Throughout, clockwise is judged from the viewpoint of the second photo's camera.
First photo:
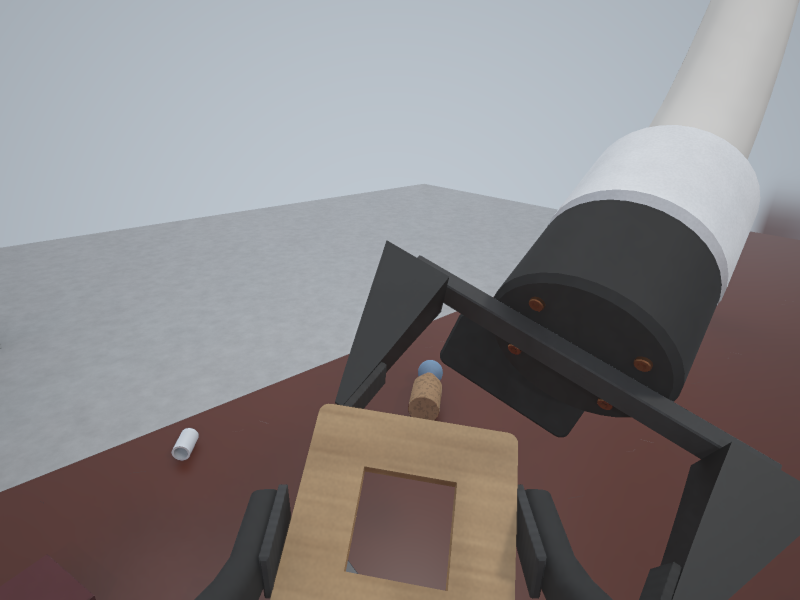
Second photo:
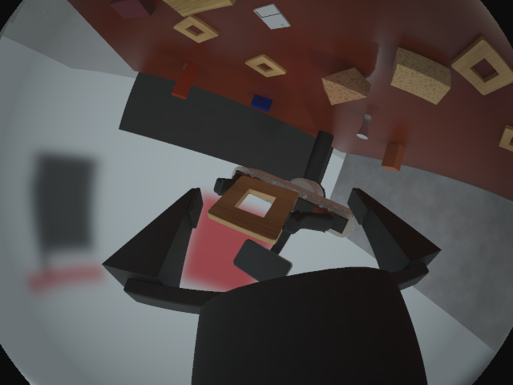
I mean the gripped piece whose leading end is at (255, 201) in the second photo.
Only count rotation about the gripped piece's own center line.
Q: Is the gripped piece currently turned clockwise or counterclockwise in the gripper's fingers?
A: Counterclockwise
